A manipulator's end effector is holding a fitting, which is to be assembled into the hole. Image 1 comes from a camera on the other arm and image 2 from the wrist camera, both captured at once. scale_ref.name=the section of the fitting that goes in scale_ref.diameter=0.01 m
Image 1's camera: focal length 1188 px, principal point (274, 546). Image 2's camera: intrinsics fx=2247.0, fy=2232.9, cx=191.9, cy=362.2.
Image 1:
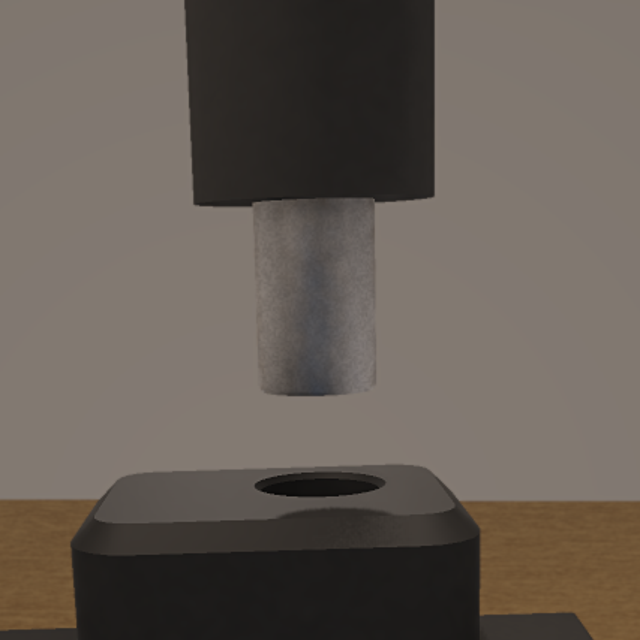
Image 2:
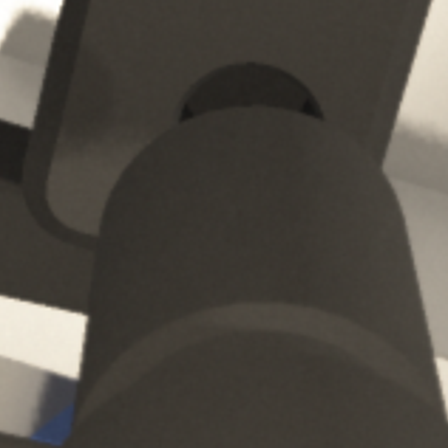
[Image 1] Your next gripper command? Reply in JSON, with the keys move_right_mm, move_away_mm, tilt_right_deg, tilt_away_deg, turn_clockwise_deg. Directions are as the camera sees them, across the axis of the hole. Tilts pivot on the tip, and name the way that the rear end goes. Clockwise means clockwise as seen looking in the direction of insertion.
{"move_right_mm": 0.0, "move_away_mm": 0.0, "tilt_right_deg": 0, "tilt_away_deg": 0, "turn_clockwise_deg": 0}
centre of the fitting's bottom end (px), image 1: (317, 389)
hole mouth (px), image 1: (319, 483)
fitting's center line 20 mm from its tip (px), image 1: (312, 143)
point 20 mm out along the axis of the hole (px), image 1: (314, 247)
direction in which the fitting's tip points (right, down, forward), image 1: [0.03, 0.97, 0.24]
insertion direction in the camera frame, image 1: [0.03, 0.97, 0.24]
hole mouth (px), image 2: (248, 138)
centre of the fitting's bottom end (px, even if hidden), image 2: (249, 174)
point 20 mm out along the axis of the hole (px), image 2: (251, 234)
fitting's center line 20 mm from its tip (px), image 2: (253, 280)
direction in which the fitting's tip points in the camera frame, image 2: [0.01, -0.41, 0.91]
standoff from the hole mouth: 0.0082 m
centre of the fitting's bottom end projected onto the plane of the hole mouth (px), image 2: (248, 138)
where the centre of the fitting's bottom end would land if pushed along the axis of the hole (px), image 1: (319, 483)
